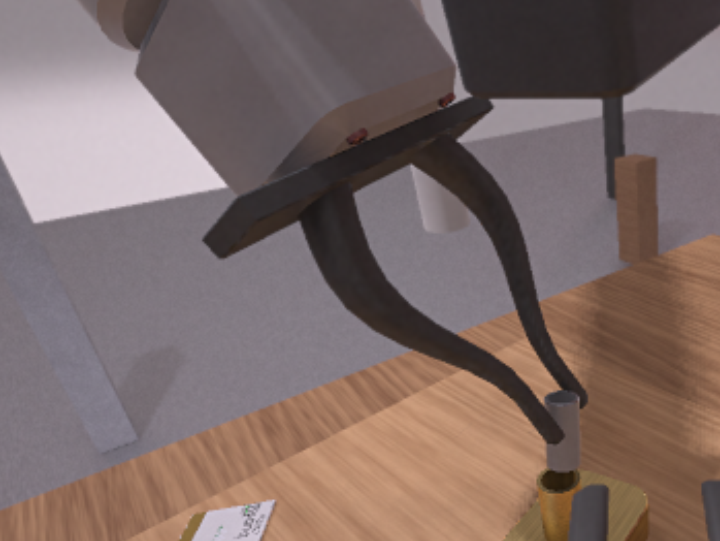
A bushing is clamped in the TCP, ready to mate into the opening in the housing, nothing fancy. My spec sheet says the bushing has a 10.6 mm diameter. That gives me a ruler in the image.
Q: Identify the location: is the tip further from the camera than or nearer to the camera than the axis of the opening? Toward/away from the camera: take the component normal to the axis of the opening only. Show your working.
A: Tip at [563, 462], opening at [558, 478]
Gap along the axis ≈ 3.5 mm
Pushed straight in, it lands at [564, 471]
Its miss has a component of 6.5 px further from the camera
Scale that way ≈ 2.12 px/mm
Offset = 6.5 / 2.12 = 3.1 mm
So: further

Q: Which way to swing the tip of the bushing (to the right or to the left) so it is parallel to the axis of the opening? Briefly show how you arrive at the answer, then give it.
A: Tip at [563, 462]
20 mm back along its center line: [561, 404]
If it were straight, that would be at [557, 408]
The difference has a component of 4.8 px to the right
At about 3.39 px/mm, that's 4.8 / 3.39 = 1.4 mm
Its tail end leans asin(1.4 / 20) = 4° that way, so its tip points to the left
So: right

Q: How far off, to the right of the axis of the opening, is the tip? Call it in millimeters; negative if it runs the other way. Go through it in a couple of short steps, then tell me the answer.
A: Tip at [563, 462], opening at [558, 478]
Gap along the axis ≈ 3.5 mm
Pushed straight in, it lands at [564, 471]
Its miss has a component of 6.9 px to the right
Scale that way ≈ 3.25 px/mm
Offset = 6.9 / 3.25 = 2.1 mm
So: 2.1

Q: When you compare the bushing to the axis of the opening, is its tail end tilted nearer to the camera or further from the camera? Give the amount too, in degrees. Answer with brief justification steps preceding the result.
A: If it were straight, the bushing would be seen about 51° from end-on
It's seen about 58° from end-on
Its tail end leans 58 - 51 = 7° further from the camera, so its tip points nearer to the camera
So: further, 7°

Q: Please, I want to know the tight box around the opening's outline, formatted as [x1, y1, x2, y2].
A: [540, 467, 576, 490]

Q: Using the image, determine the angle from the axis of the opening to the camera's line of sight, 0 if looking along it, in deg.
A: 50°

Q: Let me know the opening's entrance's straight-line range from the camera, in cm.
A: 19.4 cm
